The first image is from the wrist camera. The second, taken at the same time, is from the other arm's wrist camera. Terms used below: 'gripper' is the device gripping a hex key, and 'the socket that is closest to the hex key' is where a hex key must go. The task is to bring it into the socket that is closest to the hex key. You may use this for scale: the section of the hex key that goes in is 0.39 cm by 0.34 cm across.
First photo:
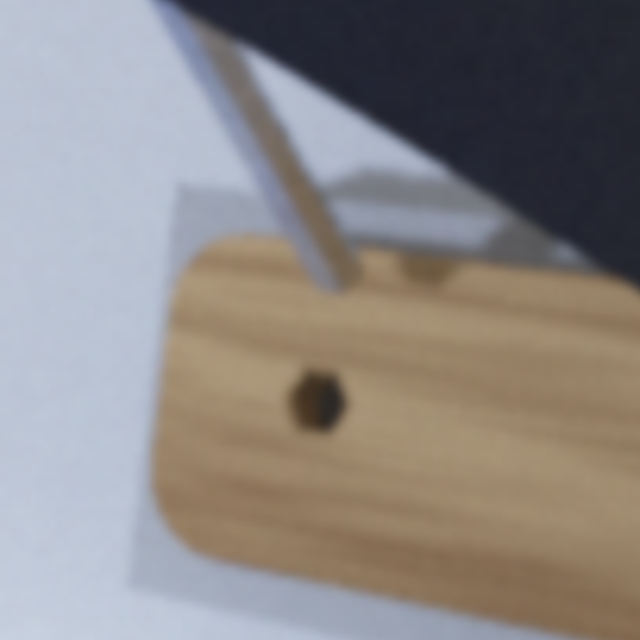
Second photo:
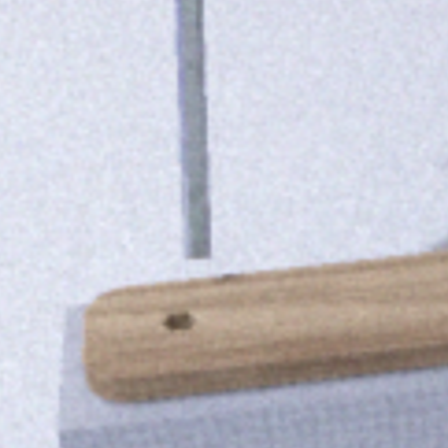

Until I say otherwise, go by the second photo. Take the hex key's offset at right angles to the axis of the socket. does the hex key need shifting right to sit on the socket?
no
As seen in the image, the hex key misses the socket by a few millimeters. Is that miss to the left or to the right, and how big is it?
To the right, 3.5 mm
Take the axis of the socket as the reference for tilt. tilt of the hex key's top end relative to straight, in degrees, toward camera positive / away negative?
-28°
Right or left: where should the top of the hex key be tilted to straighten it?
left
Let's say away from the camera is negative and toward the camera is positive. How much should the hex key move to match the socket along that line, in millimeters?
+8.6 mm
